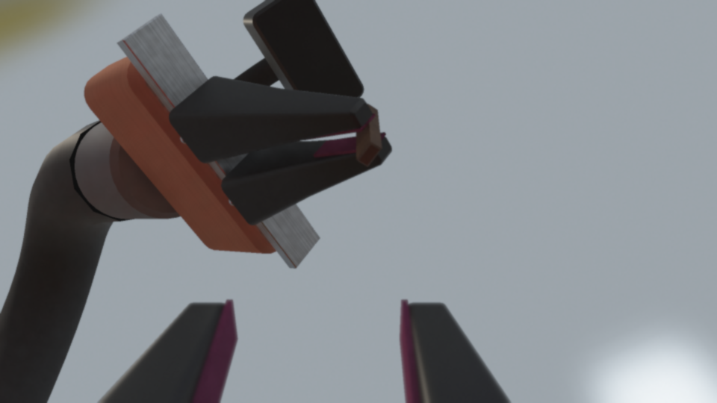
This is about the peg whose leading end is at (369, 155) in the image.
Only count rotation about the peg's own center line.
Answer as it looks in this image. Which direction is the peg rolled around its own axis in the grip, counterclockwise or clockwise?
Counterclockwise
